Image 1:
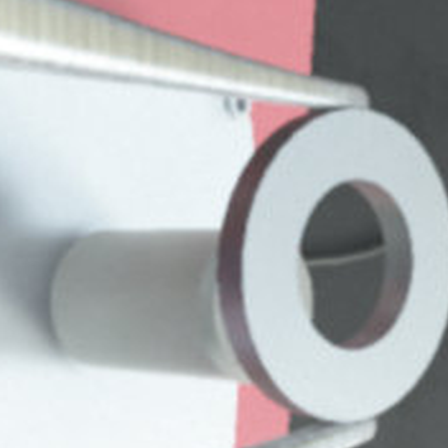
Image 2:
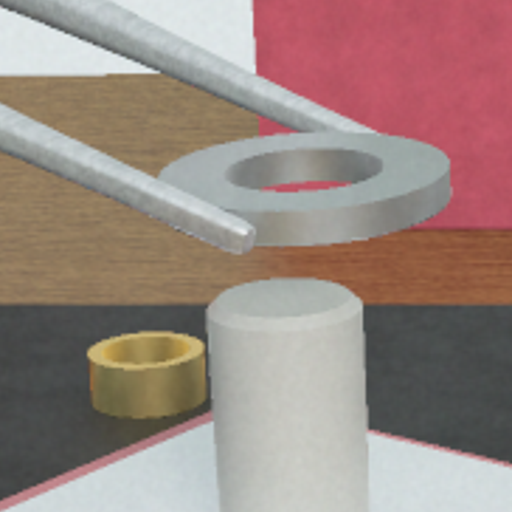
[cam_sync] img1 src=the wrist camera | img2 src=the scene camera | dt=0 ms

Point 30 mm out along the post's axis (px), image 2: (273, 82)
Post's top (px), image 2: (283, 297)

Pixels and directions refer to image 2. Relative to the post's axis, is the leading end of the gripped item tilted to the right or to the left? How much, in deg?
1.2° right
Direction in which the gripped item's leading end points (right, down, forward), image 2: [0.04, 0.93, 0.36]
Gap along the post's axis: 12.0 mm
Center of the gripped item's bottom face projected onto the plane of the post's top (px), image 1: (266, 262)
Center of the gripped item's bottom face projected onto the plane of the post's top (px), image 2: (310, 286)
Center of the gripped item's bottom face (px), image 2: (306, 203)
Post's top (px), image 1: (264, 305)
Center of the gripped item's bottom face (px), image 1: (330, 262)

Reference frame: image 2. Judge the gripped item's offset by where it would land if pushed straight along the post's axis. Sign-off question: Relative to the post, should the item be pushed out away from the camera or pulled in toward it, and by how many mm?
In toward the camera, 4.6 mm

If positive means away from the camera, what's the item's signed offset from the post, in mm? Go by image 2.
+4.6 mm

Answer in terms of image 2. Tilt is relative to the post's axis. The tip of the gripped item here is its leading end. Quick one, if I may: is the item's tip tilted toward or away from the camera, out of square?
Away

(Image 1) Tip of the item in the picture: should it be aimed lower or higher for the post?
lower

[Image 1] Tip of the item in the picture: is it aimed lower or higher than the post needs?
higher
